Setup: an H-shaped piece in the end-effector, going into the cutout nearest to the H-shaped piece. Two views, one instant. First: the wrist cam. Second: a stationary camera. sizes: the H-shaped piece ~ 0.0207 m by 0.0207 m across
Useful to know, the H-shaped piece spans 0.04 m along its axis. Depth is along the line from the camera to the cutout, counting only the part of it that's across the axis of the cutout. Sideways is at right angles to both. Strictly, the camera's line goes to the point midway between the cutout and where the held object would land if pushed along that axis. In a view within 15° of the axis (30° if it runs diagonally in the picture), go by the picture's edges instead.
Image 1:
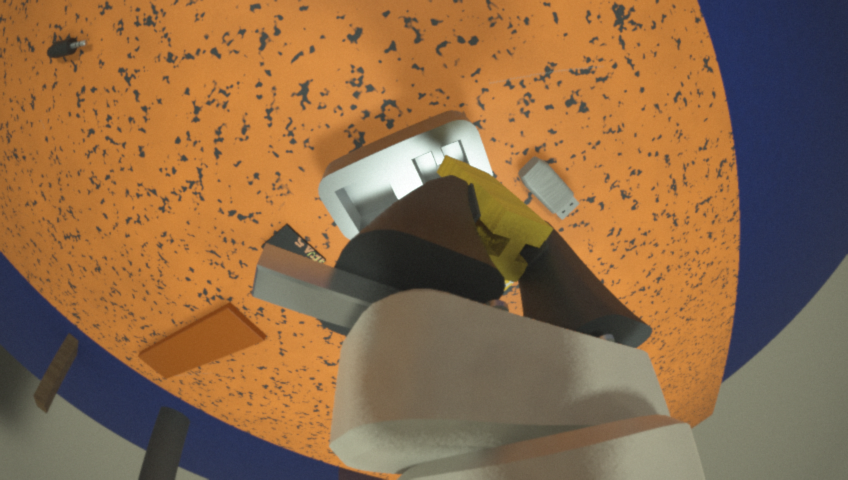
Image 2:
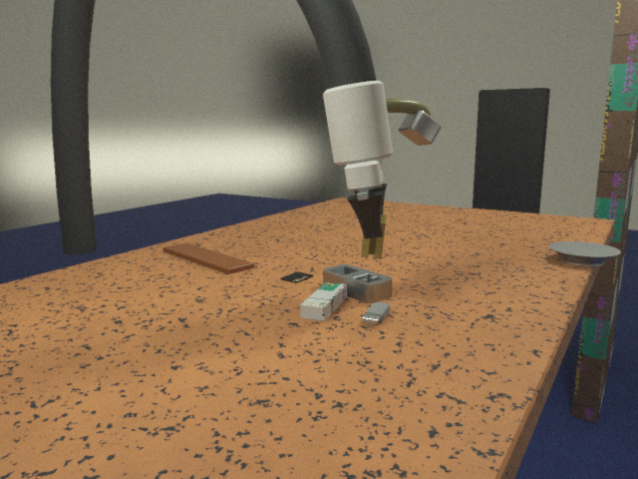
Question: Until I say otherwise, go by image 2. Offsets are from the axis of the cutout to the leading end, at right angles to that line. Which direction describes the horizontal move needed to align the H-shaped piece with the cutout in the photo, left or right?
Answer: Left
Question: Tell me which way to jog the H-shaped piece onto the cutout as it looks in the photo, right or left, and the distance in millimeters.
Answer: Left, 3.8 millimeters
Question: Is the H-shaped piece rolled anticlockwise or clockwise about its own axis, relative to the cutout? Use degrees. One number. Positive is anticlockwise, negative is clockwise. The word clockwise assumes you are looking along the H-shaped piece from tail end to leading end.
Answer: +40.2
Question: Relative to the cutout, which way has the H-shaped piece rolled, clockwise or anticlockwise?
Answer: anticlockwise
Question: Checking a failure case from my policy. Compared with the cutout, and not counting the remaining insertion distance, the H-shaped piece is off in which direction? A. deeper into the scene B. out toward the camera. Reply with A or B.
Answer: A
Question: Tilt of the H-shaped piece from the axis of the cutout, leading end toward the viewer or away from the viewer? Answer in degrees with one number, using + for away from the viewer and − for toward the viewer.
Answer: +14.0
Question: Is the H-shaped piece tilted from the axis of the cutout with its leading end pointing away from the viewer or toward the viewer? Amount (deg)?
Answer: 14.0 degrees away
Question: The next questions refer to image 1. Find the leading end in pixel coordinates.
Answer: (455, 188)
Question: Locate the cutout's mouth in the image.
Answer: (445, 171)
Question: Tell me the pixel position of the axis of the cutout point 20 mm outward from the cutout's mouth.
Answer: (452, 191)
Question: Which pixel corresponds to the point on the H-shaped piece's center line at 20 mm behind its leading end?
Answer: (480, 214)
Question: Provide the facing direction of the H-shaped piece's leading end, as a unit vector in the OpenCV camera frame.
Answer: [-0.34, -0.55, 0.76]
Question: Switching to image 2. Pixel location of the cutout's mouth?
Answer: (368, 278)
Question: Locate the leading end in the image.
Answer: (372, 253)
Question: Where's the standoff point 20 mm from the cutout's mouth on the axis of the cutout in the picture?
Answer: (368, 259)
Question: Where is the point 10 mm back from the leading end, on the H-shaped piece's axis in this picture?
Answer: (372, 244)
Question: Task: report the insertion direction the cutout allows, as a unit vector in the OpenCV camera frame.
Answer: [0.01, 0.97, 0.23]
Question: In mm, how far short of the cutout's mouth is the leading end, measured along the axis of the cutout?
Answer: 25.9 mm
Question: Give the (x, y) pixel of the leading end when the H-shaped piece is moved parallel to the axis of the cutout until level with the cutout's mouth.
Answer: (371, 277)
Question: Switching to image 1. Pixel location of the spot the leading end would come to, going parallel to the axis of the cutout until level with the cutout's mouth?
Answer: (444, 162)
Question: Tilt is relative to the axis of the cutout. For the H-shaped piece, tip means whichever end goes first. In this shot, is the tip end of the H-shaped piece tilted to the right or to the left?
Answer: It's tilted to the left.
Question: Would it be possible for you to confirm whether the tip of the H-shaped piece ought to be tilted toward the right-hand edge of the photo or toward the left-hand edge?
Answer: It ought to be tilted toward the right-hand edge.
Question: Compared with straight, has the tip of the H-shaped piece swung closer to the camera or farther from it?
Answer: closer
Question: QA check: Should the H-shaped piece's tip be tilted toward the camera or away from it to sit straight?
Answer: The tip should be tilted 6.9° away from the camera.
